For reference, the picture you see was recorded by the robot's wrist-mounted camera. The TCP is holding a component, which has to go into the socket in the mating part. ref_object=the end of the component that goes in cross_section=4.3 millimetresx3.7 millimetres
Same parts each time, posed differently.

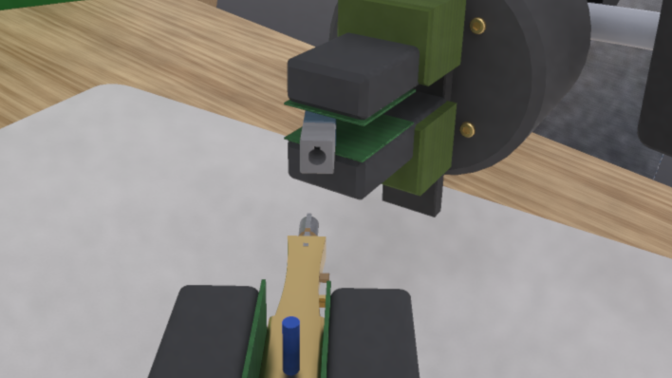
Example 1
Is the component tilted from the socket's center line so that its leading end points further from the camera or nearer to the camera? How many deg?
0°

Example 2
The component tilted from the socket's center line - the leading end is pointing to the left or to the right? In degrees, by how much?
0°

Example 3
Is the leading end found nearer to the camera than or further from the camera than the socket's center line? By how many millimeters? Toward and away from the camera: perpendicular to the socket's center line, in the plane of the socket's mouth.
0 mm

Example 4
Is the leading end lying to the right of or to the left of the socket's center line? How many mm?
0 mm

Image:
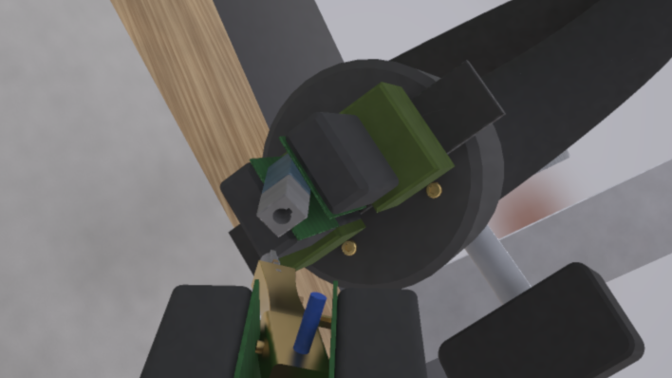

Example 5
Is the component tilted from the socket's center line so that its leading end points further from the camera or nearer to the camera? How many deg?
Further, 16°

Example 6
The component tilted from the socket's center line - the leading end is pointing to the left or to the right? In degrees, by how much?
Left, 9°

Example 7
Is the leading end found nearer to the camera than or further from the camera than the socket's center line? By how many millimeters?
Nearer, 3 mm

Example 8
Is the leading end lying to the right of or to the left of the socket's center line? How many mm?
Left, 1 mm

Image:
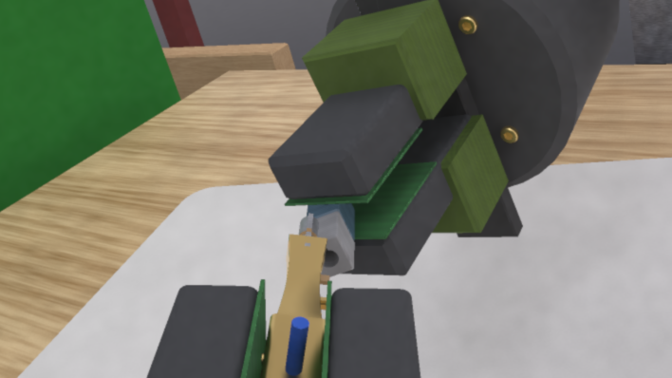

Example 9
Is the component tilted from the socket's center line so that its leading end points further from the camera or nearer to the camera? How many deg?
0°

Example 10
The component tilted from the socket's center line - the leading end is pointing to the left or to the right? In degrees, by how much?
0°

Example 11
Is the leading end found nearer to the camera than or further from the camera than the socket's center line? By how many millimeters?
Nearer, 9 mm

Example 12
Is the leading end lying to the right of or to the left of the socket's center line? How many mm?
Left, 4 mm

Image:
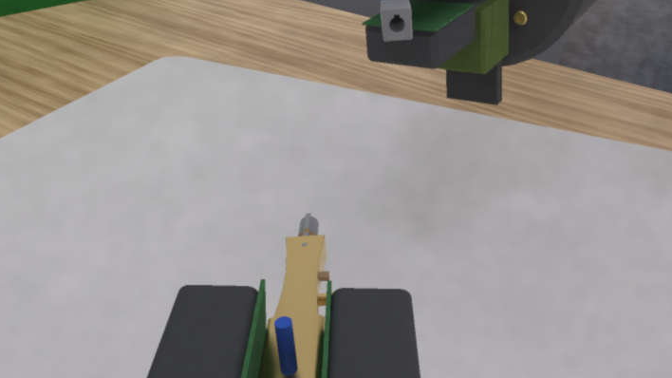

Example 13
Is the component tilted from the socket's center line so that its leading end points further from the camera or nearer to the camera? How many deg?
0°

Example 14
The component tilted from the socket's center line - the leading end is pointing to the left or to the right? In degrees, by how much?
0°

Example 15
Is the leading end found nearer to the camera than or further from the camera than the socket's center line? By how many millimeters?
Further, 22 mm

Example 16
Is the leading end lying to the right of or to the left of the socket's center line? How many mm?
Left, 20 mm

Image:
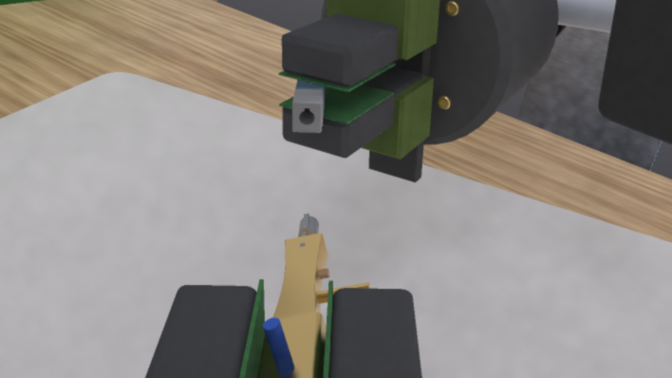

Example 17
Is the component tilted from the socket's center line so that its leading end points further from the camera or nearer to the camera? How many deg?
0°

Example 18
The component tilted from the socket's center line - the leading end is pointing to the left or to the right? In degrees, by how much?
0°

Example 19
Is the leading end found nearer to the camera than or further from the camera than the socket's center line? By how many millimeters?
Nearer, 3 mm

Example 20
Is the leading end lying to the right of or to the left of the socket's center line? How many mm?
Right, 4 mm

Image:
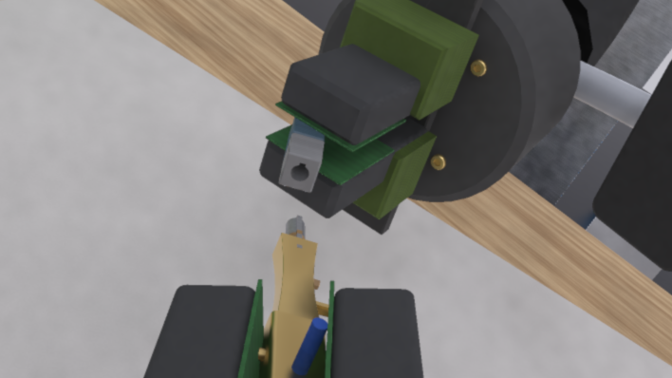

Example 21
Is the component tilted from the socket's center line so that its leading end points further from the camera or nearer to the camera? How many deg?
Further, 5°

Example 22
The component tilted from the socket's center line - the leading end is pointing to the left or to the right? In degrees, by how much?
Left, 4°

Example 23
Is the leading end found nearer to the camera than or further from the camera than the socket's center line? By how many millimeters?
Nearer, 3 mm

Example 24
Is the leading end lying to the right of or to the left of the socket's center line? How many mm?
Right, 1 mm

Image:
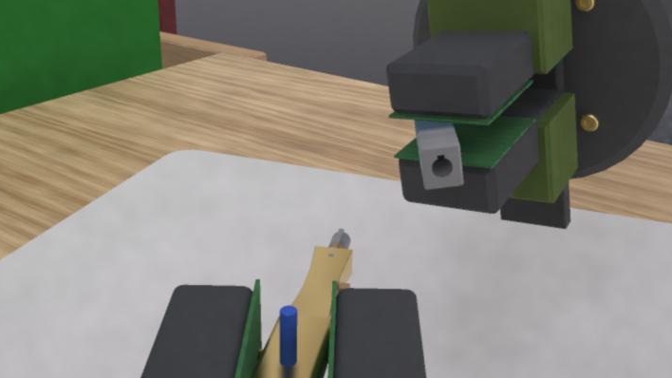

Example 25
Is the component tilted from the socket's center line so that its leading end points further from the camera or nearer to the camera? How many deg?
Further, 3°

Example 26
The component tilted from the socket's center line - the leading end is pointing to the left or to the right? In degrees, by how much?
Right, 8°

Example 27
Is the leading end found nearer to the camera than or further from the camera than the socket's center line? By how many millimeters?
Further, 11 mm

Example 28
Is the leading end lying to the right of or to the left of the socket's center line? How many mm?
Left, 21 mm

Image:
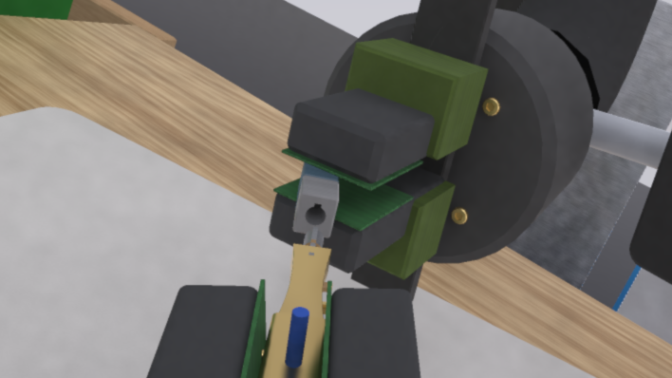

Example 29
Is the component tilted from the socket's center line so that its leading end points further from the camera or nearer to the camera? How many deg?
Nearer, 1°

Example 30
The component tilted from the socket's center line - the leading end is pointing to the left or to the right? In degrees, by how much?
Right, 3°

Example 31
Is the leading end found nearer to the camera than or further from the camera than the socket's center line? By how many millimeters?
Further, 2 mm
